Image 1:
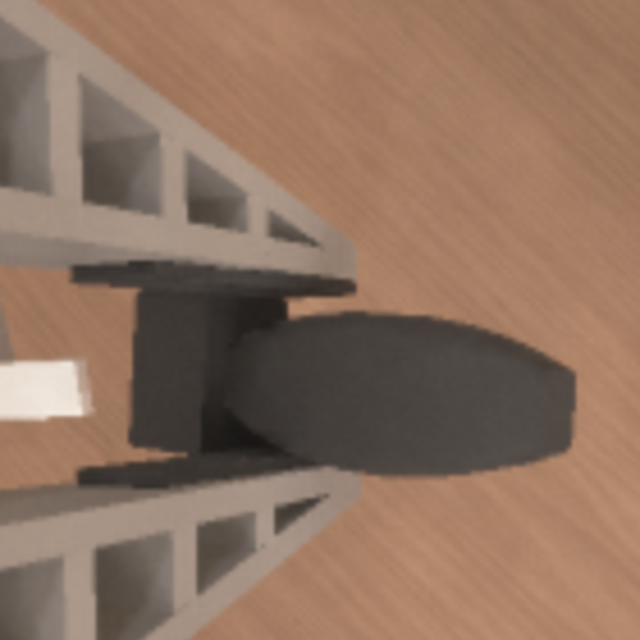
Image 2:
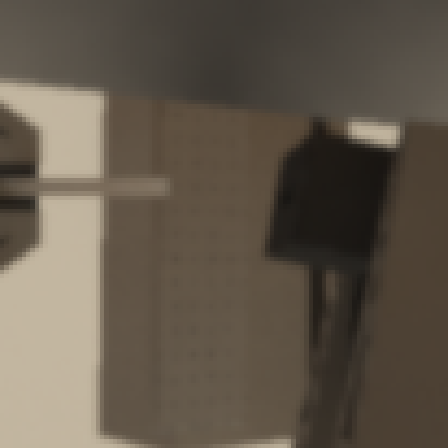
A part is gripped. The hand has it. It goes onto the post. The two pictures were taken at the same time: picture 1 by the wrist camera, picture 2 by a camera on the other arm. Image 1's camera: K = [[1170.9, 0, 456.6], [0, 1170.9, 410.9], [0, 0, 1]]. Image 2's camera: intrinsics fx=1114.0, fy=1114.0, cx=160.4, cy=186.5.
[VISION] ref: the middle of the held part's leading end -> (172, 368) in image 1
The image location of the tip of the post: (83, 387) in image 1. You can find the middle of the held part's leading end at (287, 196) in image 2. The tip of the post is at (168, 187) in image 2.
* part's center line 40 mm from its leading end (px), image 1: (514, 407)
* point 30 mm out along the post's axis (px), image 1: (336, 377)
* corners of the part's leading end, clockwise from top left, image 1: (133, 288), (216, 294), (208, 440), (126, 447)
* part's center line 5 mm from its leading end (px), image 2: (334, 206)
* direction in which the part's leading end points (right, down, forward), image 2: [-0.98, -0.21, -0.07]
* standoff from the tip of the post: 12.1 mm
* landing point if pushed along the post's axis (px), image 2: (168, 196)
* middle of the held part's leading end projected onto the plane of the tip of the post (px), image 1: (75, 372)
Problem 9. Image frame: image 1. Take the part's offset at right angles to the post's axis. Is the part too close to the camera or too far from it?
Too close
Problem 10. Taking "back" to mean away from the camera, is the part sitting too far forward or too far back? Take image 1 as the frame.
too far forward
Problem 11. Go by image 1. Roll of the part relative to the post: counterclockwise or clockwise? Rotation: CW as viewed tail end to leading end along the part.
clockwise
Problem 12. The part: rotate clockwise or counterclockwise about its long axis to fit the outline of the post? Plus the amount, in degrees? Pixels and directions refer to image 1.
counterclockwise, 9°
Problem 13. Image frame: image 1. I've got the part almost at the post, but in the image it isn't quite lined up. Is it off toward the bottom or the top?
top
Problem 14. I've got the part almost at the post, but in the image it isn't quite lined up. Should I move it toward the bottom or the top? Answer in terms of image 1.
bottom
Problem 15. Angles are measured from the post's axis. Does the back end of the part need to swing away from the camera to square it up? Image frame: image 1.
Yes
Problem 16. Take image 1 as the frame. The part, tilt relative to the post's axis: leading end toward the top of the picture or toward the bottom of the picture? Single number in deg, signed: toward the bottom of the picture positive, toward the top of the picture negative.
-7
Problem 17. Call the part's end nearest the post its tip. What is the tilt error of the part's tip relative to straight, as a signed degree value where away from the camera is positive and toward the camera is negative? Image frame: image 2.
-5°
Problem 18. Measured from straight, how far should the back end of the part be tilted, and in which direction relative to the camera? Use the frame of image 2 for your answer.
5°, toward the camera
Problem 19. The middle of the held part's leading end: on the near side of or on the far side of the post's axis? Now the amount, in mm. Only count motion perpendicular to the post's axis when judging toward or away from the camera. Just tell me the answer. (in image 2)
near side, 1.8 mm
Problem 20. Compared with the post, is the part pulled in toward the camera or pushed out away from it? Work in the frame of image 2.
Pulled in
